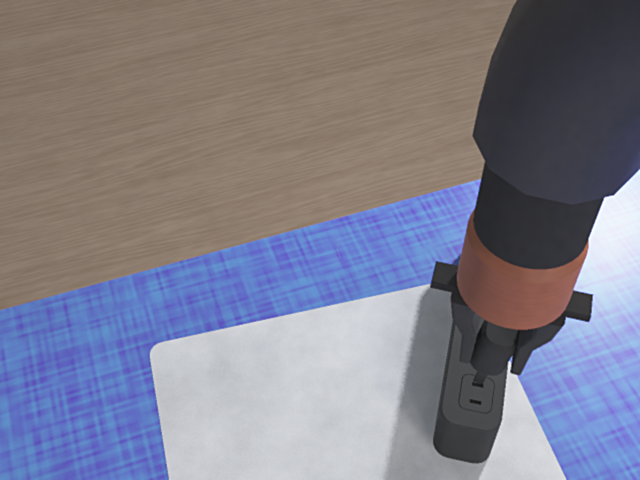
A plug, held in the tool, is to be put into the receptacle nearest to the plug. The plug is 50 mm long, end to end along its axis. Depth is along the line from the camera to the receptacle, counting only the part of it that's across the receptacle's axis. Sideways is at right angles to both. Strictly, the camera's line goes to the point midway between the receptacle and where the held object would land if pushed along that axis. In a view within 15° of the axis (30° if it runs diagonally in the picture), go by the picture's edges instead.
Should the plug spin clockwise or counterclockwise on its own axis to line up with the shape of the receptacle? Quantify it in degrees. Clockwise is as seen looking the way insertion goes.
counterclockwise, 2 degrees

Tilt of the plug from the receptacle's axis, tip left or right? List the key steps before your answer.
Tip at (479, 373)
30 mm back along its center line: (492, 348)
If it were straight, that would be at (486, 347)
The difference has a component of 5.8 px right
At about 1.73 px/mm, that's 5.8 / 1.73 = 3.4 mm
Its top leans asin(3.4 / 30) = 7° that way, so its tip points left
So: left

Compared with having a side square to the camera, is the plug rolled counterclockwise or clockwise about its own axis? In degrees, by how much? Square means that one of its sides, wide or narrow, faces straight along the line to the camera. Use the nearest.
counterclockwise, 15 degrees
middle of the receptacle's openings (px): (476, 393)
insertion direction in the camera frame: [0.00, 0.64, 0.77]
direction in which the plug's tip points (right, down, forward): [-0.11, 0.62, 0.78]
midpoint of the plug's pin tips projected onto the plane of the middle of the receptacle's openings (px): (473, 392)
